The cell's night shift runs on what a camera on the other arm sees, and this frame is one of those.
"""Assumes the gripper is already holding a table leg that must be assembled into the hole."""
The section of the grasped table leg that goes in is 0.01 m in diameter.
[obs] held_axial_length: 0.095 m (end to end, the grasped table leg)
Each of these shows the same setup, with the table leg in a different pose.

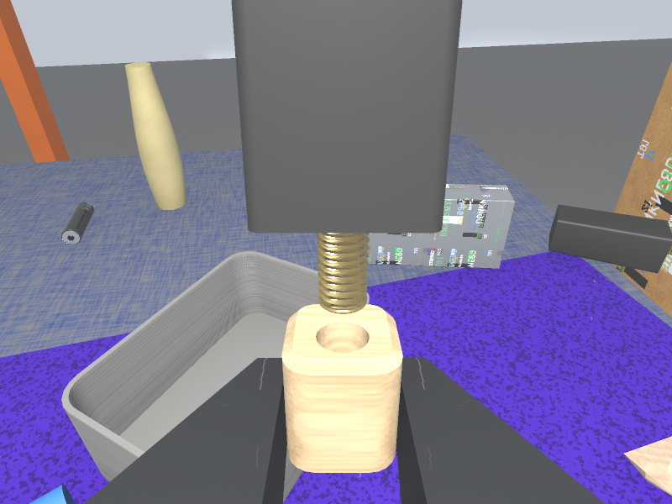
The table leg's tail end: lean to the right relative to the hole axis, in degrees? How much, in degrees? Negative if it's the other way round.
0
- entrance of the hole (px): x=342, y=336
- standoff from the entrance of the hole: 8.3 mm

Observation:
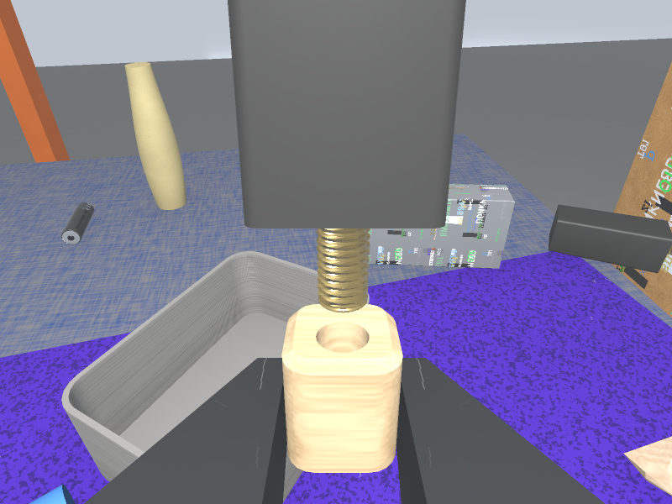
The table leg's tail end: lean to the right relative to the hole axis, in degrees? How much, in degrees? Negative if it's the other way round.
0
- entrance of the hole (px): x=342, y=336
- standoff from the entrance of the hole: 9.8 mm

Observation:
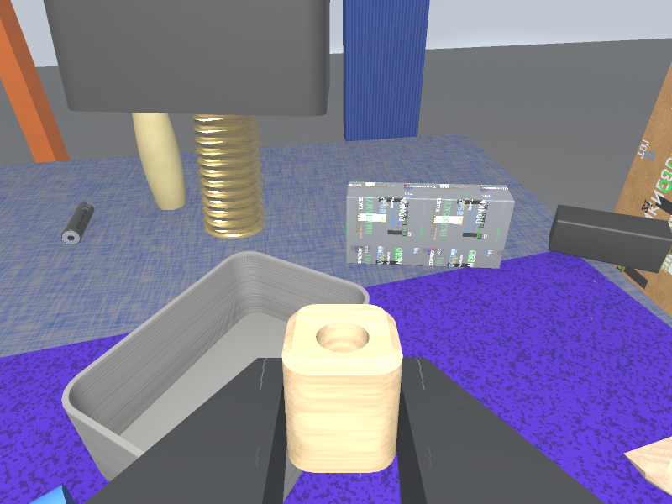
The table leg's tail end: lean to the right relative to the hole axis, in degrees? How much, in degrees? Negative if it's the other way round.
+1
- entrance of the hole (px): x=342, y=336
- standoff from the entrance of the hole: 27.7 mm

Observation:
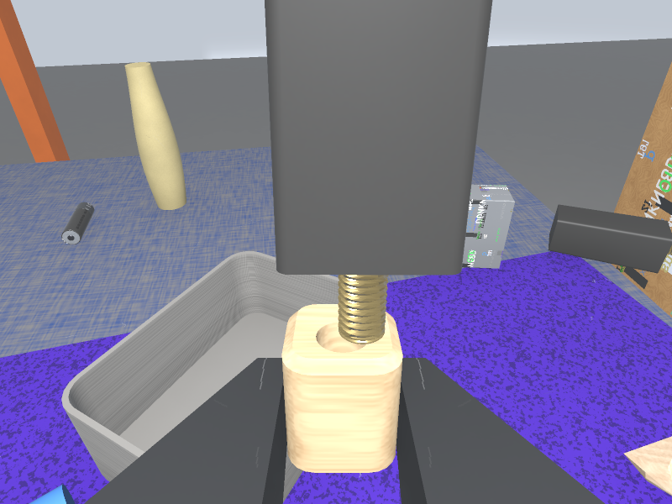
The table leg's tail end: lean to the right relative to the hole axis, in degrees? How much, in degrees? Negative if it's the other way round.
0
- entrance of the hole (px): x=342, y=336
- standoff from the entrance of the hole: 0.9 mm

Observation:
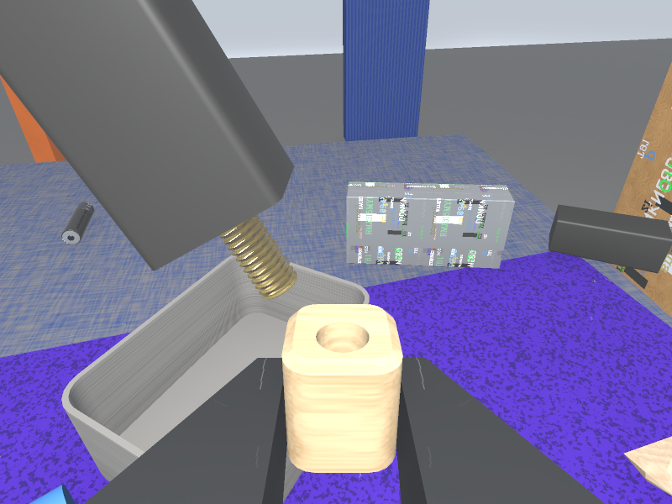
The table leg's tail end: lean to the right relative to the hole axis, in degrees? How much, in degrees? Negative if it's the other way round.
-29
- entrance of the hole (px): x=342, y=336
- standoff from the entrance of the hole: 3.7 mm

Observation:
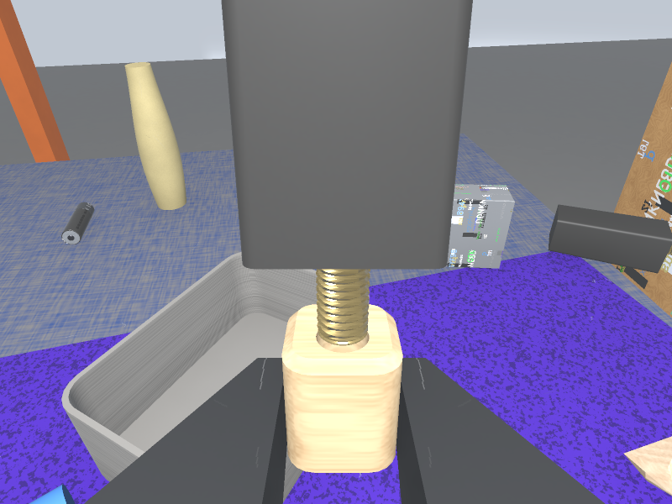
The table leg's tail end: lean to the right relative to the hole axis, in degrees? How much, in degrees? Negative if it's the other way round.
0
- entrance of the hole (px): x=342, y=336
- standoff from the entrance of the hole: 4.9 mm

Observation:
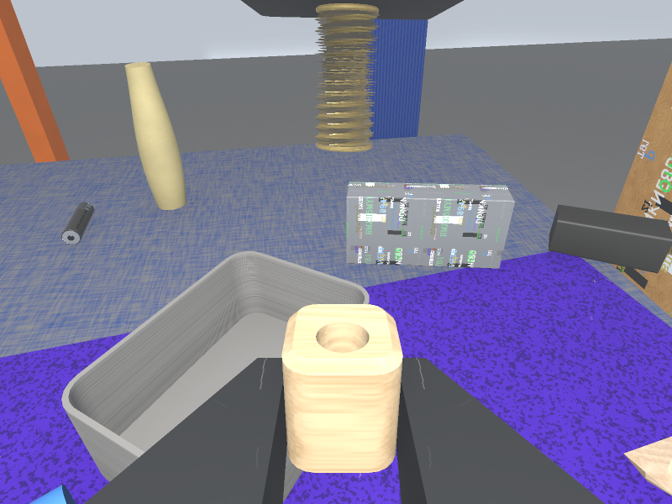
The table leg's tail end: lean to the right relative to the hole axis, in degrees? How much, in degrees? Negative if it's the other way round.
+1
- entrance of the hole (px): x=342, y=336
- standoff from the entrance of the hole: 39.4 mm

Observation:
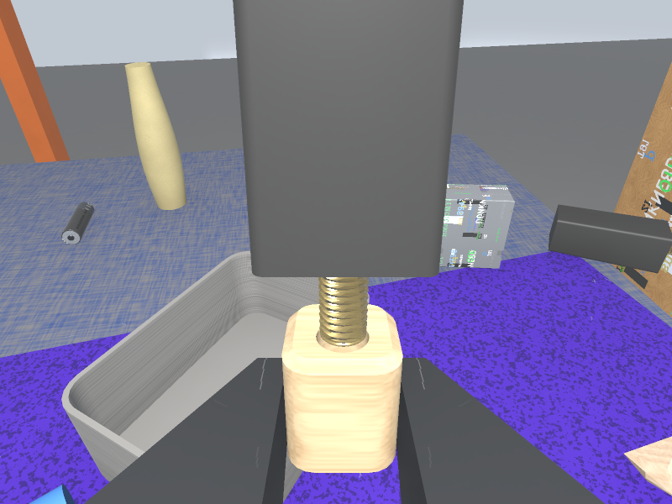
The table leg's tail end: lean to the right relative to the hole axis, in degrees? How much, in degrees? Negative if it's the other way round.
0
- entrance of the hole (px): x=342, y=336
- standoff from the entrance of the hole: 1.0 mm
